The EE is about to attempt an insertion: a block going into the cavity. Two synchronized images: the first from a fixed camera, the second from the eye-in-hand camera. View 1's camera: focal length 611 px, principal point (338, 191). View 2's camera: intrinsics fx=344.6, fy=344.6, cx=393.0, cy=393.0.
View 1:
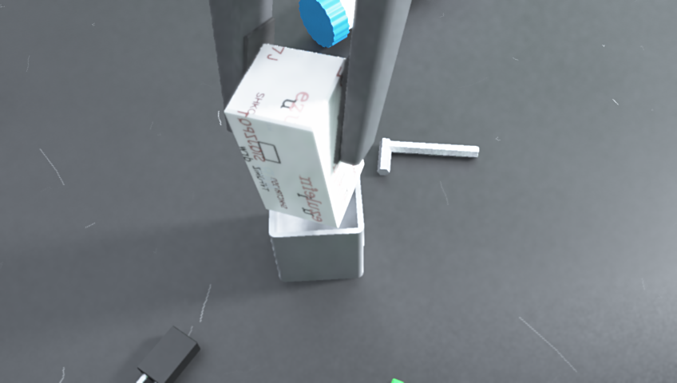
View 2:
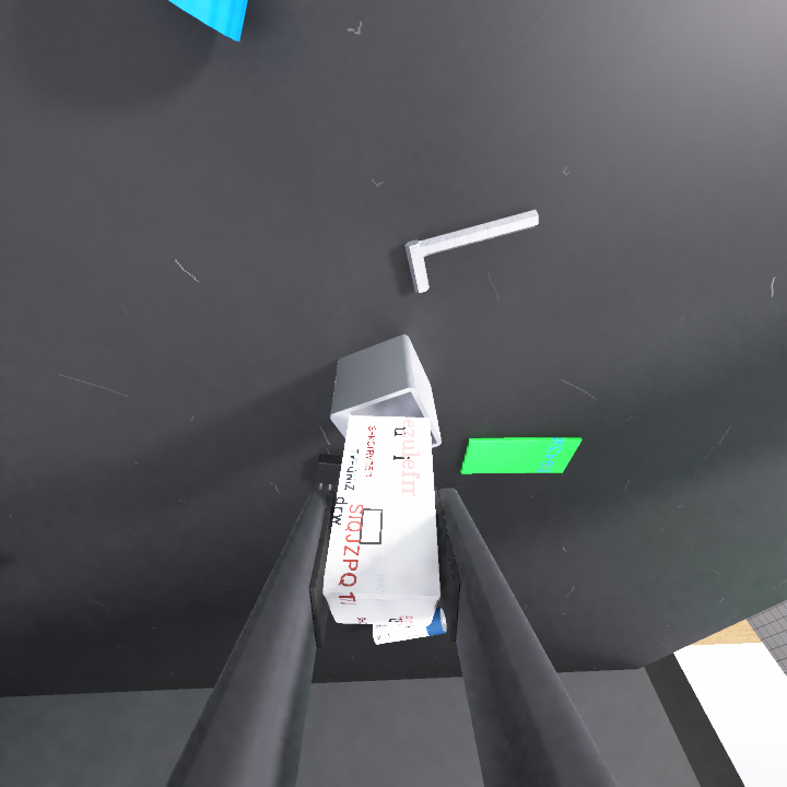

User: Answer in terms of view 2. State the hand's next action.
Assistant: Swing the block's back end 4° to the right and 4° toward the viewer, pivoting on its tip. Turn it 23° anticlockwise, as seen from its back end. Then slide it straight in.
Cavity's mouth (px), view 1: (315, 195)
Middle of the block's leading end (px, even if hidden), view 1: (315, 187)
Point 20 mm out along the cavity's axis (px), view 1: (311, 159)
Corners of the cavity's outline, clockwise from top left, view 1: (275, 165), (353, 161), (358, 228), (274, 232)
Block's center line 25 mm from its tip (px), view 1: (303, 143)
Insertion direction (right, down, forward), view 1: [0.03, 0.57, 0.82]
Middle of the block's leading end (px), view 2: (389, 439)
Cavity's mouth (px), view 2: (388, 430)
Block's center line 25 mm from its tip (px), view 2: (386, 507)
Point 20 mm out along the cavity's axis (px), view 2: (390, 478)
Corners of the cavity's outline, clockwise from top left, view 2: (334, 417), (410, 391), (437, 443), (369, 463)
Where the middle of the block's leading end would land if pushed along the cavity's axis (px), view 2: (389, 430)
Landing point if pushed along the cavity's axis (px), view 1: (316, 195)
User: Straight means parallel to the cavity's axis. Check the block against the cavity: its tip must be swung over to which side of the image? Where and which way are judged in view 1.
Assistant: Left
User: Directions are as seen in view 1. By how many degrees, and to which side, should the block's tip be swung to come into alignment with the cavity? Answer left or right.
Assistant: 6 degrees, left
